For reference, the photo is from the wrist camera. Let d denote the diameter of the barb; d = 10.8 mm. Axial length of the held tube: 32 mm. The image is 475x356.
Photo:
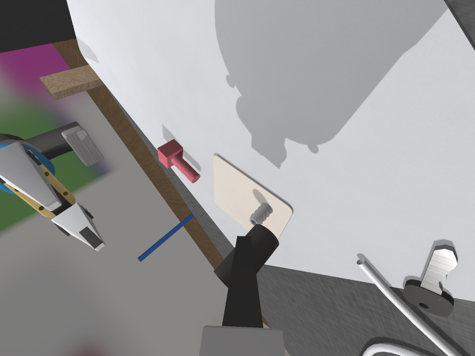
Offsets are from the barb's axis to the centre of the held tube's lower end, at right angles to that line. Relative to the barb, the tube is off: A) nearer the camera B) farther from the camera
A
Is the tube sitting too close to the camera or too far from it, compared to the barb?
Too close
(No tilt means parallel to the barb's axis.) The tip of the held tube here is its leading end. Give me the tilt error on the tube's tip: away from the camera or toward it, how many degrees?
Toward the camera, 6°
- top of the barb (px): (253, 222)
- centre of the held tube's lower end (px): (266, 234)
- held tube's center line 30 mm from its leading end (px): (229, 279)
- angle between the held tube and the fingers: 42°
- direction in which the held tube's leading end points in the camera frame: [0.67, -0.61, 0.43]
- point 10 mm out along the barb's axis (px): (245, 231)
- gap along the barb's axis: 18 mm
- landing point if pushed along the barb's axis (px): (284, 213)
